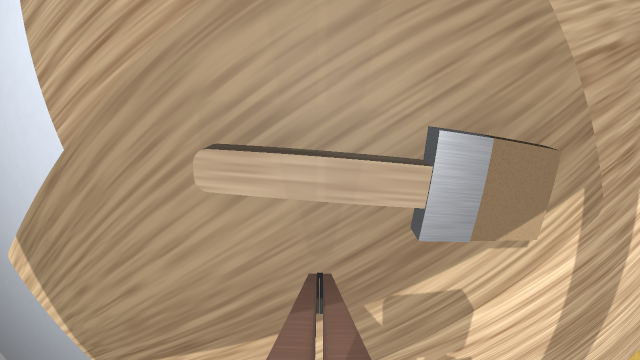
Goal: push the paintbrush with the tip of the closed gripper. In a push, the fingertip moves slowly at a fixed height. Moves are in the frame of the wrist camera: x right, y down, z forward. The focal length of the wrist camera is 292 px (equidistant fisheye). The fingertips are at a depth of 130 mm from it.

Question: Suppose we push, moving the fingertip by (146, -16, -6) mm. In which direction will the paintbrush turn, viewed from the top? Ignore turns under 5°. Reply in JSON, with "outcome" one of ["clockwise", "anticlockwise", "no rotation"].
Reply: {"outcome": "no rotation"}

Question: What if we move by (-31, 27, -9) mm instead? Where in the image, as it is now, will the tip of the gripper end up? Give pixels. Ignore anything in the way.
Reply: (254, 336)

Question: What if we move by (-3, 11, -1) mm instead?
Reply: (312, 300)
